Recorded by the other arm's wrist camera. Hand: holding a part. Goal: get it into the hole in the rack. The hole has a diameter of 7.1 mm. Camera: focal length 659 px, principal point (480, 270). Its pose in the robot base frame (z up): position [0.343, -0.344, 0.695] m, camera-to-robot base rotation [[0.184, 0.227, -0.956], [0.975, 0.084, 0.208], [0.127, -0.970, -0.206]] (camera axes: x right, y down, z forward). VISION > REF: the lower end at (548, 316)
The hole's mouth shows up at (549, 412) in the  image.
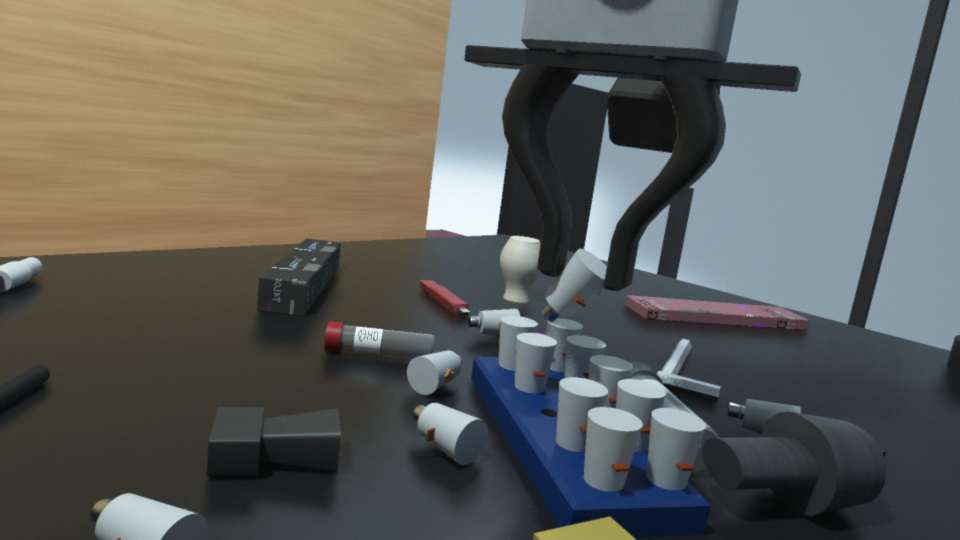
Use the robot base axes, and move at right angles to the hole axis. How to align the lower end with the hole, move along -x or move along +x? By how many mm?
4.2 mm +x

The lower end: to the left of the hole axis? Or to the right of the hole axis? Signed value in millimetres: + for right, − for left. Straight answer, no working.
-6.5

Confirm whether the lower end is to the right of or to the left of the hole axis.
Left

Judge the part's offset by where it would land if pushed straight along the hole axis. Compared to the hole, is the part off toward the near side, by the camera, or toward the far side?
Toward the far side, 2.2 mm.

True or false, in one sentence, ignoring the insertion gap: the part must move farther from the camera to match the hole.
False, it must not move farther from the camera.

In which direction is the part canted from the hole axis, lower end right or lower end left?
Left

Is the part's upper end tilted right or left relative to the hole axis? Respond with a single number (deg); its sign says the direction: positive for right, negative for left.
31

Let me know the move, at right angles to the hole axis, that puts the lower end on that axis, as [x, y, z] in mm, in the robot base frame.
[4.2, 5.4, 0.0]

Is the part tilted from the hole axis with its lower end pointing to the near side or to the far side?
Far side

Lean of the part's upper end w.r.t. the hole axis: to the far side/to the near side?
Near side

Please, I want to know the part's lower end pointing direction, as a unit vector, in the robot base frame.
[-0.34, -0.42, -0.84]

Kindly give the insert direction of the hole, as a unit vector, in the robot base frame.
[0.00, 0.00, -1.00]

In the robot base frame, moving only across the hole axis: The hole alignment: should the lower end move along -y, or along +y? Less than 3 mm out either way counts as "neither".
+y

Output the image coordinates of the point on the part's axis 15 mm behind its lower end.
(572, 289)

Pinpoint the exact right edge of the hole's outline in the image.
(558, 414)

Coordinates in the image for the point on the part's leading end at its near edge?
(546, 319)

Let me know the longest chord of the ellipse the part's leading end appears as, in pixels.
16

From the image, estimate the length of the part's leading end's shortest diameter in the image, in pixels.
6

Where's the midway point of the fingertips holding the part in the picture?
(582, 281)

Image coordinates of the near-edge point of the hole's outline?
(549, 416)

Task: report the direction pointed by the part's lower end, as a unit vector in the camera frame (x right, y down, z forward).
[-0.58, 0.70, 0.41]

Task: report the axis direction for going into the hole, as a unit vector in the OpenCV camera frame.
[-0.13, 0.97, 0.21]

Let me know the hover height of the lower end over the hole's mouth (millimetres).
38.6

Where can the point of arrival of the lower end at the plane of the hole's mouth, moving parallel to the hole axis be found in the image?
(533, 407)

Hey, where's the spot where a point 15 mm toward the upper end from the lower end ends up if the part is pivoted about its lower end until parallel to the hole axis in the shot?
(553, 279)
